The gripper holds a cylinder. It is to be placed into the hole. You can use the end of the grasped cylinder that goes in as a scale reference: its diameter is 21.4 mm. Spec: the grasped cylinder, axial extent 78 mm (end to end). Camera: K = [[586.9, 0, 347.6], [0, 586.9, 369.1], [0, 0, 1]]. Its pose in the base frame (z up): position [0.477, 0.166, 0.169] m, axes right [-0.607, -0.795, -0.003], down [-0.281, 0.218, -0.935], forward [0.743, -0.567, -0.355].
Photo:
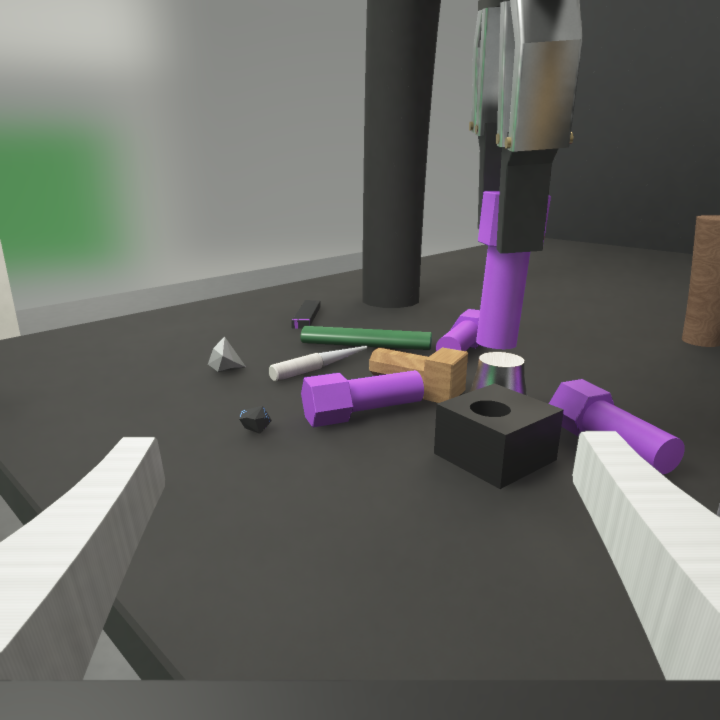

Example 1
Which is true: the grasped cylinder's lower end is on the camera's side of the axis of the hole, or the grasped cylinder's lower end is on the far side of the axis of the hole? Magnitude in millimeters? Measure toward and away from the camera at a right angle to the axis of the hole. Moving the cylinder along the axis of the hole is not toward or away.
5.5 mm to the far side

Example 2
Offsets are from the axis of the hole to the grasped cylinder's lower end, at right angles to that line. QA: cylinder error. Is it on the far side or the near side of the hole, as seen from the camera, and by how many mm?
Far side, 5.5 mm

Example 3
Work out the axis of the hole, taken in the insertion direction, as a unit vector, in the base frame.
[0.00, 0.00, -1.00]

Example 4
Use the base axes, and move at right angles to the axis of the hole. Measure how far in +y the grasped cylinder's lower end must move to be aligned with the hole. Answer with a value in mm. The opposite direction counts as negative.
4.3

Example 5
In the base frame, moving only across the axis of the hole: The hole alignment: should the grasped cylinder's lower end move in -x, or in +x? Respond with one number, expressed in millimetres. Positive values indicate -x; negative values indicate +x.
3.3

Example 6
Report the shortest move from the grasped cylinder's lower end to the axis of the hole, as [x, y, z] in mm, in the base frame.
[-3.3, 4.3, 0.0]

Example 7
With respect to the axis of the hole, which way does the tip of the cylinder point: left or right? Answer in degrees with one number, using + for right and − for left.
-2

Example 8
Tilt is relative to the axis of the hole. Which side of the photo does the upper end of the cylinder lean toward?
The right.

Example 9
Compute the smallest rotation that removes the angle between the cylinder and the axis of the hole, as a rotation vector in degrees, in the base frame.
[-3, 1, 0]

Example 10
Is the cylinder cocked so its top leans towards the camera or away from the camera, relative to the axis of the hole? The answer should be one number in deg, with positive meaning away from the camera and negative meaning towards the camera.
2
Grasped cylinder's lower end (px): (496, 343)
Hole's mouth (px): (490, 408)
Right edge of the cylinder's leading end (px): (516, 345)
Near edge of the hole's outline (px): (489, 416)
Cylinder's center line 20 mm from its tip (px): (501, 307)
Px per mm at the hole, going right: 1.8
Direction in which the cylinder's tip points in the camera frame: [-0.05, 0.94, 0.34]
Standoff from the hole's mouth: 36.6 mm
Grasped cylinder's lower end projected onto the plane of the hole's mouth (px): (490, 404)
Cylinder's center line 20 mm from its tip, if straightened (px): (499, 307)
